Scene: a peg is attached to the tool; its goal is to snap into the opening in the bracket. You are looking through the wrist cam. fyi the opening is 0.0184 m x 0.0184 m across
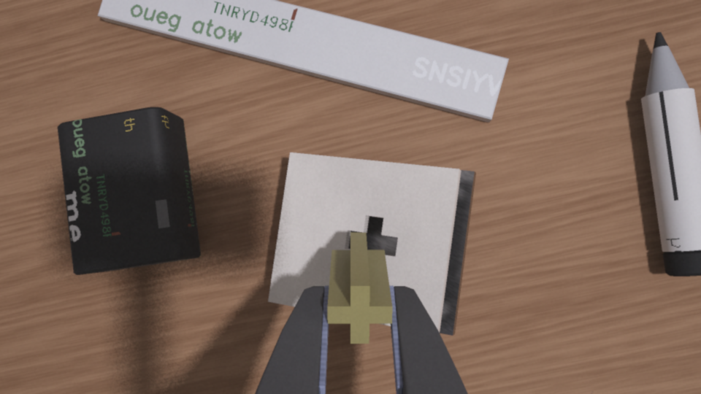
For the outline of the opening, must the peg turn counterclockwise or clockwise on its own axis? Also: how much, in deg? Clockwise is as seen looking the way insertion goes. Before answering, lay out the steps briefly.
Across its tip, its midline runs from (331,256) to (384,256)
Matched to the opening, that would run from (332,255) to (384,258)
So it's rolled about 4° counterclockwise
=> 4 degrees clockwise

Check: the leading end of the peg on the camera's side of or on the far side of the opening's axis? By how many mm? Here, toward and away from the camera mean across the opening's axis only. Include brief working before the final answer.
Tip at (358,256), opening at (370,243)
Gap along the axis ≈ 12.0 mm
Pushed straight in, it lands at (369,256)
Its miss has a component of 0.6 px away from the camera
Scale that way ≈ 2.79 px/mm
Offset = 0.6 / 2.79 = 0.2 mm
=> 0.2 mm to the far side

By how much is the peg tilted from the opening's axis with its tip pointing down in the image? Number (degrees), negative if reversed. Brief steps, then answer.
Tip at (358,256)
30 mm back along its center line: (359,300)
If it were straight, that would be at (321,256)
The difference has a component of 42.1 px down in the image
At about 3.67 px/mm, that's 42.1 / 3.67 = 11.5 mm
Its tail end leans asin(11.5 / 30) = 23° that way, so its tip points up in the image
=> -23

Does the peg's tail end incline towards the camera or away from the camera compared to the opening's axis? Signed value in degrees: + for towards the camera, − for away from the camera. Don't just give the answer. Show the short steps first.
Tip at (358,256)
30 mm back along its center line: (359,300)
If it were straight, that would be at (321,256)
The difference has a component of 33.9 px towards the camera
At about 3.4 px/mm, that's 33.9 / 3.4 = 10.0 mm
Its tail end leans asin(10.0 / 30) = 19° that way, so its tip points away from the camera
=> 19

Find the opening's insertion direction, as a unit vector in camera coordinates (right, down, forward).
[0.34, 0.09, 0.93]

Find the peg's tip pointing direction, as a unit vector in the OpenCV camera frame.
[0.00, -0.30, 0.95]
